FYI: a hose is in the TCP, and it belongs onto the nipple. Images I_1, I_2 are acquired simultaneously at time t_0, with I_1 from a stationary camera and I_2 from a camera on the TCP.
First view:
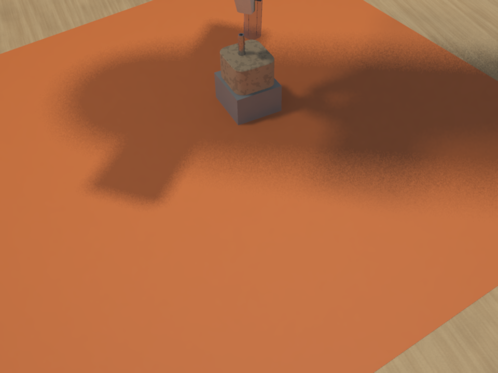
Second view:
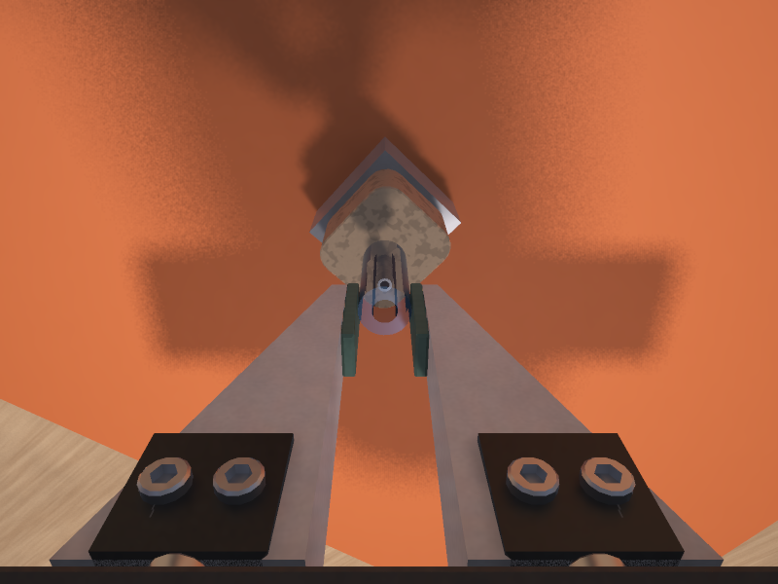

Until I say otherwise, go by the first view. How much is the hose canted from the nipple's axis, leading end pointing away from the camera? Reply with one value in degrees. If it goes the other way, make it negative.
1
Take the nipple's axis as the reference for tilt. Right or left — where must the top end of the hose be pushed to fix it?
It must be pushed to the left.
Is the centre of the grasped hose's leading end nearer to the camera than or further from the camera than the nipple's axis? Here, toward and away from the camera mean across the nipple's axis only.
Nearer
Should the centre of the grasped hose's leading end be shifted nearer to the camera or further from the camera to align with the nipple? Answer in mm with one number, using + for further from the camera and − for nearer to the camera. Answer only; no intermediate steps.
3
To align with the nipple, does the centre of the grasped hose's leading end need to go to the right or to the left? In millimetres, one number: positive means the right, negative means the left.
-7
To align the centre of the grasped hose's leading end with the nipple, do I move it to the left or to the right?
Left
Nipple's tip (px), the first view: x=241, y=34
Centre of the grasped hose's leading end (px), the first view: x=252, y=35
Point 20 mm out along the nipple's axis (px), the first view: x=240, y=5
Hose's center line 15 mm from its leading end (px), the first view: x=253, y=13
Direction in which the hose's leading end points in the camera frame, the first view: [-0.02, 0.70, 0.71]
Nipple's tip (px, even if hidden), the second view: x=384, y=285
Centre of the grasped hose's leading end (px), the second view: x=384, y=260
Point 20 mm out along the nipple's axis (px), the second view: x=385, y=325
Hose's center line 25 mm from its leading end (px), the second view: x=384, y=305
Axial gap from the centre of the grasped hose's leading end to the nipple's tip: 1 mm
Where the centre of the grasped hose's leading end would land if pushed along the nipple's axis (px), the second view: x=384, y=258
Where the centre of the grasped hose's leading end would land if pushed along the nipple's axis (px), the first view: x=252, y=36
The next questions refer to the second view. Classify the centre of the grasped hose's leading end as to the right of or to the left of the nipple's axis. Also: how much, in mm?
0 mm
